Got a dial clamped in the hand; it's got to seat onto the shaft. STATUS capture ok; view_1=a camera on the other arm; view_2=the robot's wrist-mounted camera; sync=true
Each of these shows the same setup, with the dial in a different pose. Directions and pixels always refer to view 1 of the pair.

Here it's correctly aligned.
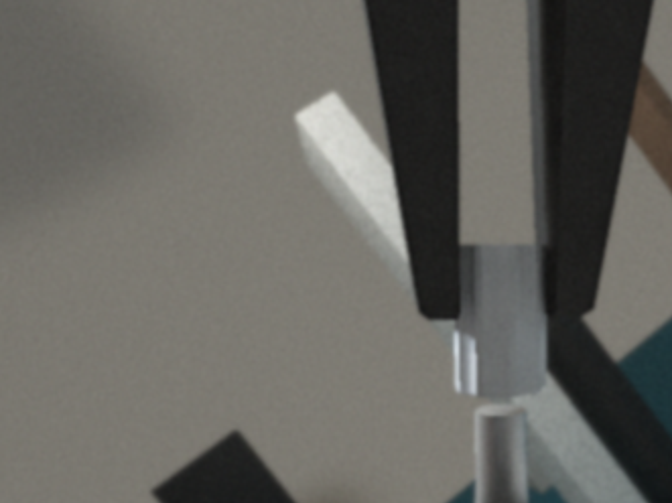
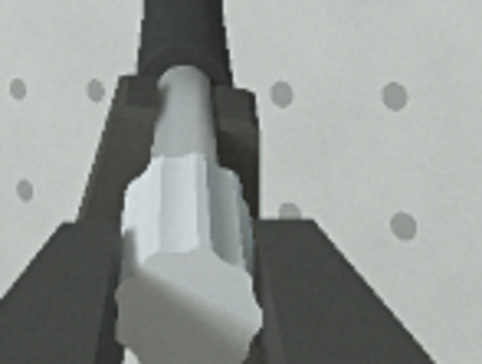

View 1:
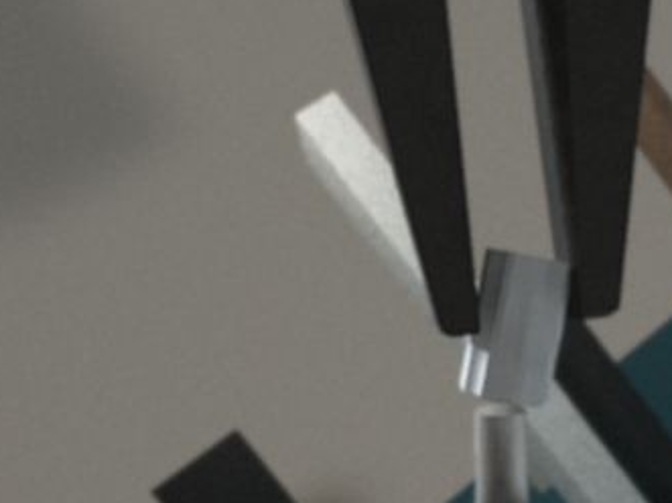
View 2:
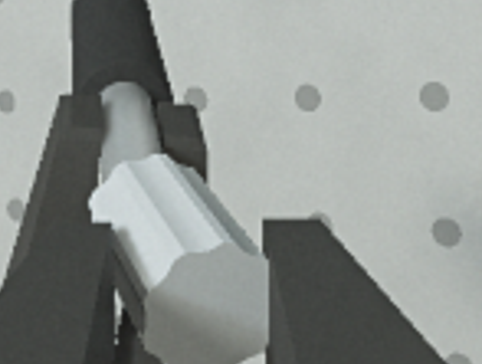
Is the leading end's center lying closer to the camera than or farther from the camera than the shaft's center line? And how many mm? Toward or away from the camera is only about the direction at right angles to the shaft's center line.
farther, 1.9 mm
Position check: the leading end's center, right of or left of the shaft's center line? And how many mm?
right, 0.4 mm
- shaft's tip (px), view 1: [500, 410]
